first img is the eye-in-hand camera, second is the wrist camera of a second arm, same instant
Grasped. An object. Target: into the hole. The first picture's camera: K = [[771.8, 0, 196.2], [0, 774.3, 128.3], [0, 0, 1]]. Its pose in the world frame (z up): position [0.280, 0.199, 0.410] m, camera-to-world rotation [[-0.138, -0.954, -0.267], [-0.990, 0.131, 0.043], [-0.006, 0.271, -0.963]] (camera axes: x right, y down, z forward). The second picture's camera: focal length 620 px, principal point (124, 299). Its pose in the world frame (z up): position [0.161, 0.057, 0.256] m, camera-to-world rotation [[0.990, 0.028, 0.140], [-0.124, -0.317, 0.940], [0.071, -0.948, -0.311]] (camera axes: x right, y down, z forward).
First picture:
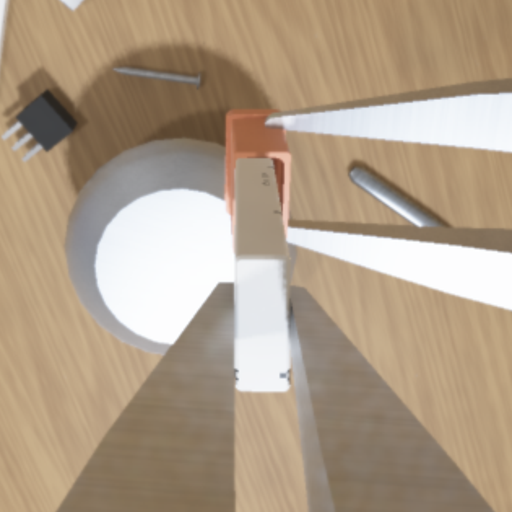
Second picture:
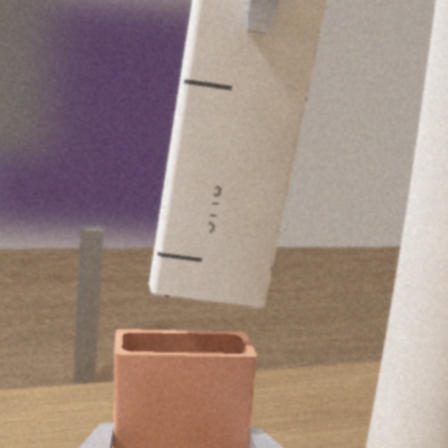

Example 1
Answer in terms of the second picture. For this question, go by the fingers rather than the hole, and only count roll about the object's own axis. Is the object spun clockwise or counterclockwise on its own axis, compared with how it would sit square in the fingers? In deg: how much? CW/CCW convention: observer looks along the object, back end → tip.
4° counterclockwise

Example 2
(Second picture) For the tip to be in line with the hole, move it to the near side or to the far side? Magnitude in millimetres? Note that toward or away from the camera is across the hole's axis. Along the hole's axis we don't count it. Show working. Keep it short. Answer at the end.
The second picture: tip at (205, 297), hole at (183, 342)
The first picture: tip at (254, 204), hole at (260, 205)
Let g be the gap along the axis, d the offset away from the second picture's camera, and s the offset to the right in the second picture
s ≈ 4.7 mm
In the second picture it looks 11.1 mm out along the axis: 0.93 g + 0.36 d - 0.01 s = 11.1
In the first picture it looks -1.7 mm across the axis (right is positive): -0.96 d + 0.27 s = -1.7
Solving: g = 10.8 mm, d = 3.1 mm
Answer: 3.1 mm to the near side

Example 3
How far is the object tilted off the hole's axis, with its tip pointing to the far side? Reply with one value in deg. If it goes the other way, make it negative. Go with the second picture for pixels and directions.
-3

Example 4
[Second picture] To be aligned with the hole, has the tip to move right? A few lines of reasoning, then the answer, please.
Tip at (205, 297), hole at (183, 342)
Gap along the axis ≈ 10.8 mm
Pushed straight in, it lands at (202, 339)
Its miss has a component of 19.5 px right
Scale that way ≈ 4.14 px/mm
Offset = 19.5 / 4.14 = 4.7 mm
Answer: No

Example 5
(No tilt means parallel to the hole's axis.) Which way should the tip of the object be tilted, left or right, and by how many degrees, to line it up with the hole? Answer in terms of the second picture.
Right, 7 degrees

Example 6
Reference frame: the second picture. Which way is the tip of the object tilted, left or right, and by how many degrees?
Left, 7 degrees

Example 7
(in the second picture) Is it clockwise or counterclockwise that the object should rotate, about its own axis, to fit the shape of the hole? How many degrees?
1° clockwise
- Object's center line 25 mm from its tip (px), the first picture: (256, 236)
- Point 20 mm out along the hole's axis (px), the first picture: (265, 236)
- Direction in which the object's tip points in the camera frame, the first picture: [0.05, -0.21, 0.98]
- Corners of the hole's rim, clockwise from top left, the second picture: (122, 332), (240, 334), (249, 354), (121, 351)
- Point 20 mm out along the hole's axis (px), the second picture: (186, 262)
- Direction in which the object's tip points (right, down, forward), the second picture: [-0.14, 0.95, 0.27]
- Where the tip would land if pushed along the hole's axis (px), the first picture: (252, 189)

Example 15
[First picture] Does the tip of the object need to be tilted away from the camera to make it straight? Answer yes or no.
no

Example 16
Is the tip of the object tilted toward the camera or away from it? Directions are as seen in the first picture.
away

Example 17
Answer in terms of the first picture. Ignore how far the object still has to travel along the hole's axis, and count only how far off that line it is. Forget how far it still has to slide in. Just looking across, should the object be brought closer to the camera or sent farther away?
farther away

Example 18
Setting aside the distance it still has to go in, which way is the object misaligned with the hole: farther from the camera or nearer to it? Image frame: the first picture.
Nearer
